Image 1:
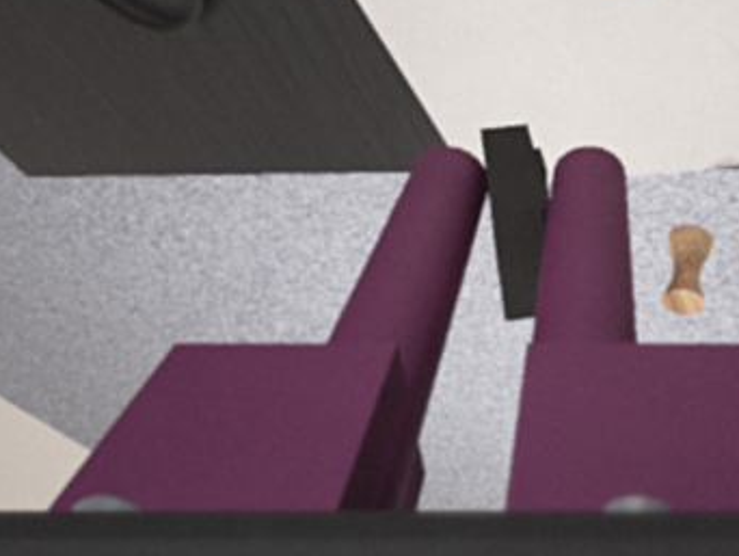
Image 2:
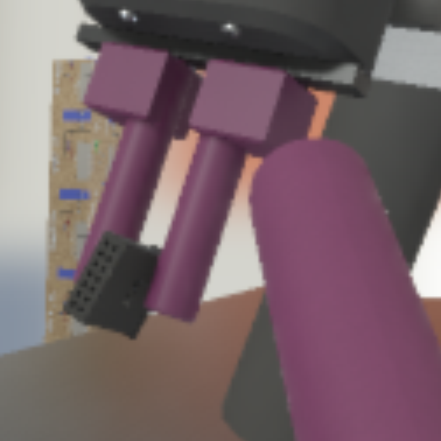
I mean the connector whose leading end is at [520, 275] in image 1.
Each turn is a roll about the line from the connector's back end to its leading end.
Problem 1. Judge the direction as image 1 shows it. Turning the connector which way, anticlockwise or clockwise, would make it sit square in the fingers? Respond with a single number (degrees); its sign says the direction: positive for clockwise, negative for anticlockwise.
13.2
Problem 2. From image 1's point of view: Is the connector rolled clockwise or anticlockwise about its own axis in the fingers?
anticlockwise
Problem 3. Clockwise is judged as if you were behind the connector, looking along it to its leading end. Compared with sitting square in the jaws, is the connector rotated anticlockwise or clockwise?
anticlockwise
